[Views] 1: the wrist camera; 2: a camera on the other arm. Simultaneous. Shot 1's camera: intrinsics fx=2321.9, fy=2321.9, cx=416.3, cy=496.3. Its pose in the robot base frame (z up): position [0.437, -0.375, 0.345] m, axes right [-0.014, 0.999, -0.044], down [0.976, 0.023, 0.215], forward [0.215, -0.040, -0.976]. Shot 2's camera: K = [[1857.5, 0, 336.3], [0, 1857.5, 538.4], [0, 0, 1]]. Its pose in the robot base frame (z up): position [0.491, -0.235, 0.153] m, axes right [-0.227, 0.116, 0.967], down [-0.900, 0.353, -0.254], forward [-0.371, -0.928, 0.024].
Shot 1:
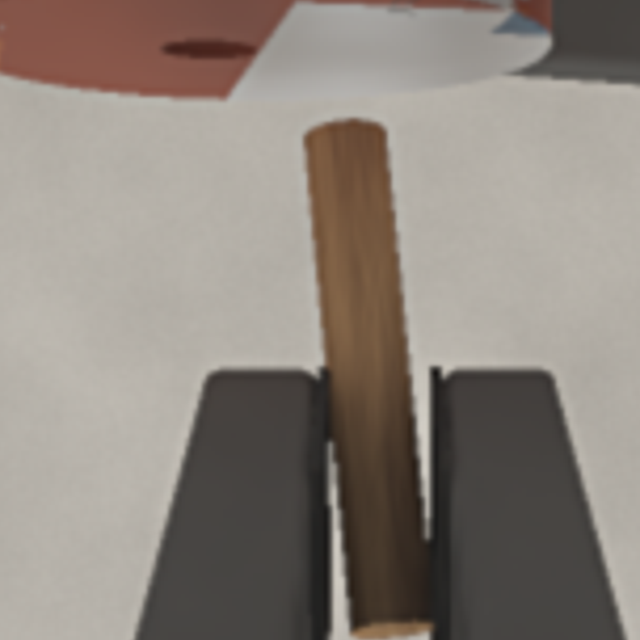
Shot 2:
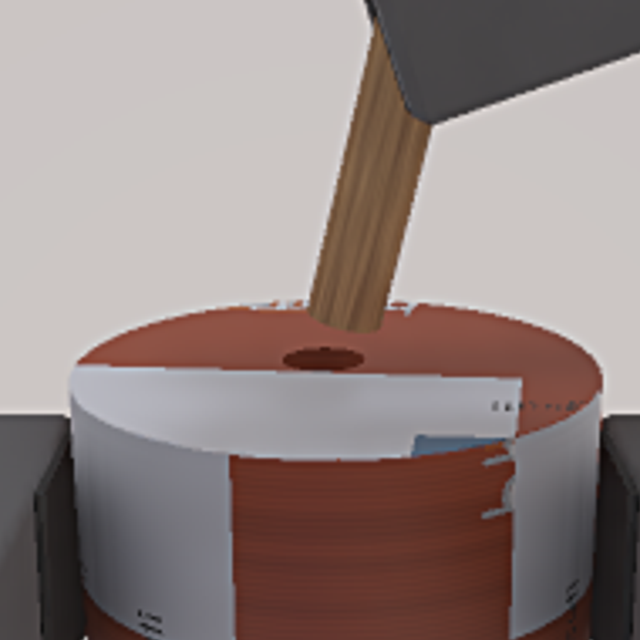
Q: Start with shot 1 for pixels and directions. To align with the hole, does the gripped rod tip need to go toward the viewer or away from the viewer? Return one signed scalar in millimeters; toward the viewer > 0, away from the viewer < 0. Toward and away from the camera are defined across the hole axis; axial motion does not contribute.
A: -1.7
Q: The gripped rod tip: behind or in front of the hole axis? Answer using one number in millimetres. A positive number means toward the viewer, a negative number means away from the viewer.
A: 1.7
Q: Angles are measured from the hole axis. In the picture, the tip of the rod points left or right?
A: left
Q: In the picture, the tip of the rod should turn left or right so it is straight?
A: right
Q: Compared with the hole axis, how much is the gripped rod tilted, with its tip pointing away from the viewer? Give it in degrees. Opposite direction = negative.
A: 14
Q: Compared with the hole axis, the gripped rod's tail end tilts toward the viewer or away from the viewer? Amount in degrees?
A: 14 degrees toward
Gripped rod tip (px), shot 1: [344, 135]
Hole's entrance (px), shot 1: [209, 49]
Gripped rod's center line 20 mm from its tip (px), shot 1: [369, 381]
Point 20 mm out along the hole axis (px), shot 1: [209, 304]
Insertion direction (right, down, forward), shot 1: [0.00, -1.00, 0.00]
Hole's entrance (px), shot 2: [323, 359]
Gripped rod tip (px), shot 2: [344, 317]
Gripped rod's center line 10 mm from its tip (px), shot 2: [371, 205]
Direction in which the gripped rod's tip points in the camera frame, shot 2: [-0.23, 0.87, 0.44]
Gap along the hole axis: 6.9 mm
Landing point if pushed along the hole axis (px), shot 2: [344, 394]
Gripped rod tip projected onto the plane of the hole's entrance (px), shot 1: [344, 46]
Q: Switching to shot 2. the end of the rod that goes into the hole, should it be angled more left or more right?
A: right
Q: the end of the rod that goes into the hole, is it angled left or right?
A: left
